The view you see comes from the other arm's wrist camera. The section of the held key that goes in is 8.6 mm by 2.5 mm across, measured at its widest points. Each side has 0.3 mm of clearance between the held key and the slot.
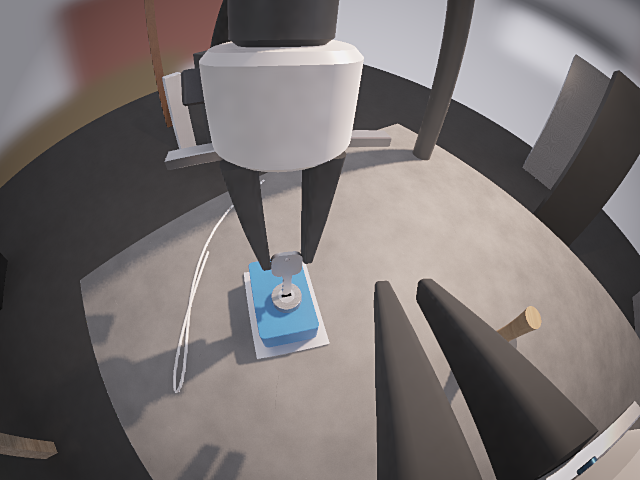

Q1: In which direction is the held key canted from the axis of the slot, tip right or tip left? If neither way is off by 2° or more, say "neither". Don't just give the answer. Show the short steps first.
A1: Tip at (286, 293)
50 mm back along its center line: (286, 254)
If it were straight, that would be at (283, 263)
The difference has a component of 4.4 px right
At about 1.36 px/mm, that's 4.4 / 1.36 = 3.2 mm
Its back end leans asin(3.2 / 50) = 4° that way, so its tip points left
Answer: left

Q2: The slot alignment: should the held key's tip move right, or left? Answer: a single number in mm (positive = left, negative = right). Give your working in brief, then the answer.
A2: Tip at (286, 293), slot at (286, 295)
Gap along the axis ≈ 0.4 mm
Pushed straight in, it lands at (286, 293)
Its miss has a component of 0.2 px left
Scale that way ≈ 1.12 px/mm
Offset = 0.2 / 1.12 = 0.2 mm
Answer: -0.2

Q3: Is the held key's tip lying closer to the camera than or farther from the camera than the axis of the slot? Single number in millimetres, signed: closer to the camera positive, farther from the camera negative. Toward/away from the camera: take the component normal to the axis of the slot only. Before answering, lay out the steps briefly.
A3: Tip at (286, 293), slot at (286, 295)
Gap along the axis ≈ 0.4 mm
Pushed straight in, it lands at (286, 293)
Its miss has a component of 1.6 px farther from the camera
Scale that way ≈ 1.0 px/mm
Offset = 1.6 / 1.0 = 1.6 mm
Answer: -1.6

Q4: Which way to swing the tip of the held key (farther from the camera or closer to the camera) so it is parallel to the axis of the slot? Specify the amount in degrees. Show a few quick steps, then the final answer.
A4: Tip at (286, 293)
50 mm back along its center line: (286, 254)
If it were straight, that would be at (283, 263)
The difference has a component of 8.3 px farther from the camera
At about 1.13 px/mm, that's 8.3 / 1.13 = 7.3 mm
Its back end leans asin(7.3 / 50) = 8° that way, so its tip points closer to the camera
Answer: 8° farther
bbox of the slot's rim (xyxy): [281, 292, 291, 297]
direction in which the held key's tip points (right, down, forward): [-0.11, 0.73, 0.67]
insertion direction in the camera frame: [-0.07, 0.62, 0.78]
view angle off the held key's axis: 35°
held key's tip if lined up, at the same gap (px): (286, 295)
